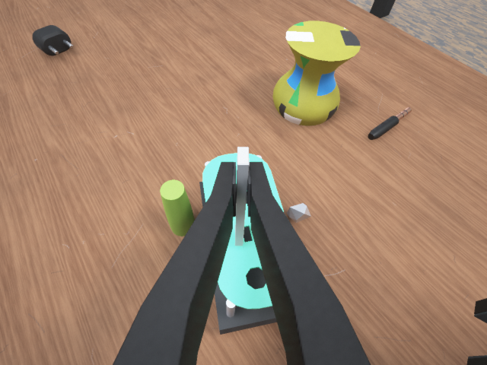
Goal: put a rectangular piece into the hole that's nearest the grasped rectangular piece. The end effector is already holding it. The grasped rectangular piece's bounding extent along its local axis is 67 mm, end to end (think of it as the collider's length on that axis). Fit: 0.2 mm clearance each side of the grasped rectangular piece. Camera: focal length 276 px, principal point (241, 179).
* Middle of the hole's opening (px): (246, 233)
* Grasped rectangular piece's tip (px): (238, 238)
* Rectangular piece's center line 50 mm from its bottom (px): (241, 183)
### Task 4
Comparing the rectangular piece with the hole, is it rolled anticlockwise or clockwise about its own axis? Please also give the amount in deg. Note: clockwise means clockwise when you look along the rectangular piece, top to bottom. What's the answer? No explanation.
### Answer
Clockwise, 11.4°
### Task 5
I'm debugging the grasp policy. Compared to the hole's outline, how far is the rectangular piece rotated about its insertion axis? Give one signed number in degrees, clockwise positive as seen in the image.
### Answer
11.4°
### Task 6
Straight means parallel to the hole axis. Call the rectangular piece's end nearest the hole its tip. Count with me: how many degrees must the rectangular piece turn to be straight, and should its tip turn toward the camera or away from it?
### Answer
5.0 degrees, away from the camera.
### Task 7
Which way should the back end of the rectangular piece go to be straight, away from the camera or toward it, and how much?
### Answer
Toward the camera, 5.0 degrees.
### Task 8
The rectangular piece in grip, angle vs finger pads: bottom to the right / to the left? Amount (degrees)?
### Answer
Left, 1.8°
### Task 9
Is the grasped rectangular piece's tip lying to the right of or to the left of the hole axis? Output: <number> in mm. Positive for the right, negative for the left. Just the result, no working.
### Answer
-4
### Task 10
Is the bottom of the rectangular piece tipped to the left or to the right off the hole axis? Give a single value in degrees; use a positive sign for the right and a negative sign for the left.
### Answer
1.4
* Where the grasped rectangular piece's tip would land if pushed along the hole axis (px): (238, 240)
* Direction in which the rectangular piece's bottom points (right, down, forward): [-0.03, 0.64, 0.77]
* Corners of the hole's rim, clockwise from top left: (241, 226), (249, 225), (252, 240), (244, 242)
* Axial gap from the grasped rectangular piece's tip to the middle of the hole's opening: 3 mm
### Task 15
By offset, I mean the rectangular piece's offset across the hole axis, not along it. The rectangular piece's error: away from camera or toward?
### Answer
Toward the camera.
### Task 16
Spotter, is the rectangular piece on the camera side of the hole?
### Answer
Yes
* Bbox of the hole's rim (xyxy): [241, 225, 252, 242]
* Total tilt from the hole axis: 5.2°
